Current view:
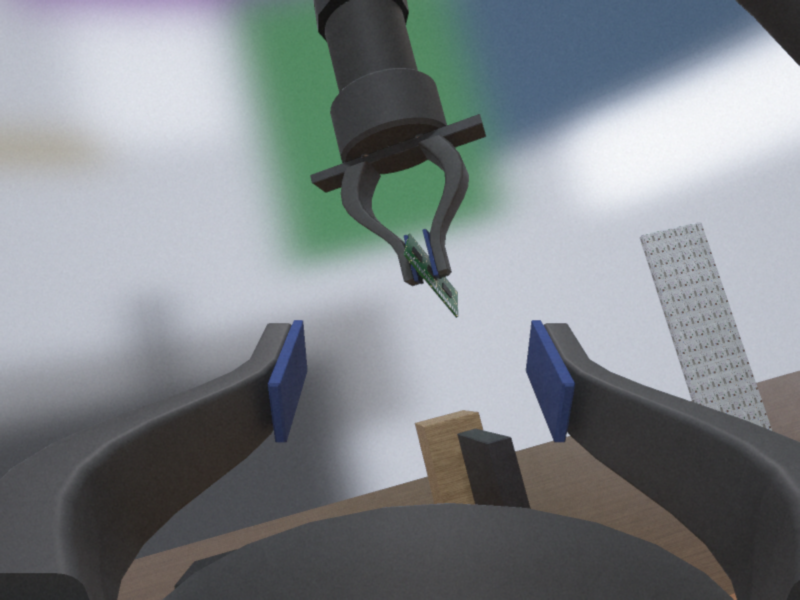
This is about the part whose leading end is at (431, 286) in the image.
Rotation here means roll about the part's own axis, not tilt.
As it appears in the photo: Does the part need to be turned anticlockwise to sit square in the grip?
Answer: no
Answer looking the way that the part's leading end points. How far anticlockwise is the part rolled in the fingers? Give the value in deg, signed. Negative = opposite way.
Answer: -18
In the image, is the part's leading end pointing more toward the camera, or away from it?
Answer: toward
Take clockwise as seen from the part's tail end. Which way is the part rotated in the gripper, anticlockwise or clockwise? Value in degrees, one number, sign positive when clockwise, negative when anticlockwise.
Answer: 18
